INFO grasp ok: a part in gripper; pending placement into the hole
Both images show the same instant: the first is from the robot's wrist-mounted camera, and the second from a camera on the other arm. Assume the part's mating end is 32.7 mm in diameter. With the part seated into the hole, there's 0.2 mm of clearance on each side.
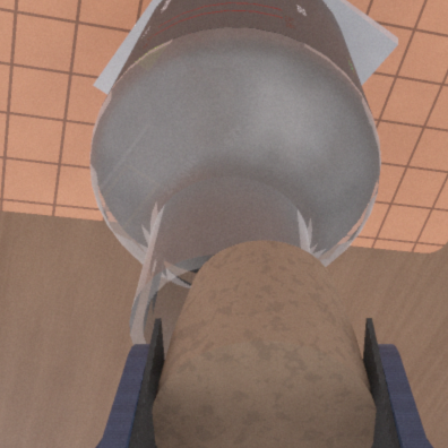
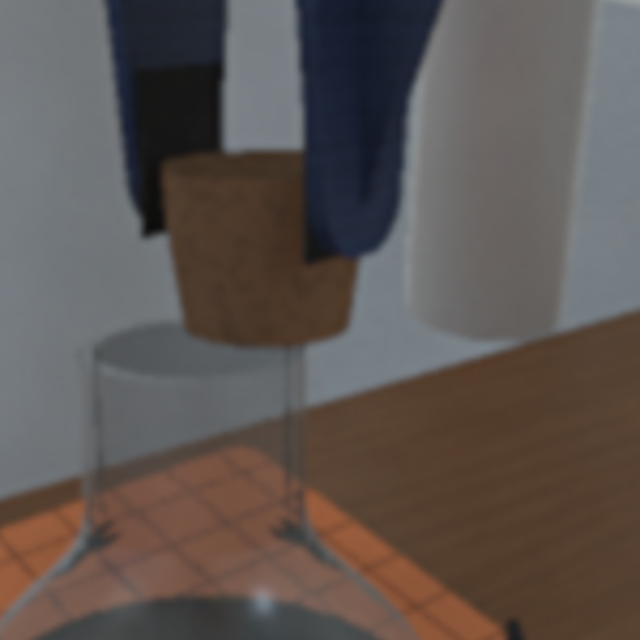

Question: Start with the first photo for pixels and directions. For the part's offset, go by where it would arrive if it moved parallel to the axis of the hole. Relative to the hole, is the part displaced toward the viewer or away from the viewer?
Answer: Toward the viewer

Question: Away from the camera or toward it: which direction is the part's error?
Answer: Toward the camera.
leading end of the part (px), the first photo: x=263, y=301
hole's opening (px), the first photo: x=224, y=331
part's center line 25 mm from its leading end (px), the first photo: x=263, y=410
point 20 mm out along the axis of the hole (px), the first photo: x=218, y=414
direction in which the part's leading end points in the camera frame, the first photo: [0.00, -0.41, 0.91]
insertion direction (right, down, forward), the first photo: [0.00, -0.41, 0.91]
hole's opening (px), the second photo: x=191, y=347
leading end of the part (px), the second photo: x=266, y=324
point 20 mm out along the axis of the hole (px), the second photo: x=188, y=231
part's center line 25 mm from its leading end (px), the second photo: x=264, y=180
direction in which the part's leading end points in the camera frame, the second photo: [0.02, 0.98, 0.18]
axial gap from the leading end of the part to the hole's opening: 3.0 mm
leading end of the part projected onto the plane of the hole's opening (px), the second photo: x=266, y=341
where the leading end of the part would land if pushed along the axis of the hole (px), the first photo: x=263, y=290

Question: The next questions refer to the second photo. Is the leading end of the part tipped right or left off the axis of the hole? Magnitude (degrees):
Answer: 0.0°

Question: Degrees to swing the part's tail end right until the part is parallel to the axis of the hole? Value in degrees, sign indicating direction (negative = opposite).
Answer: 0.0
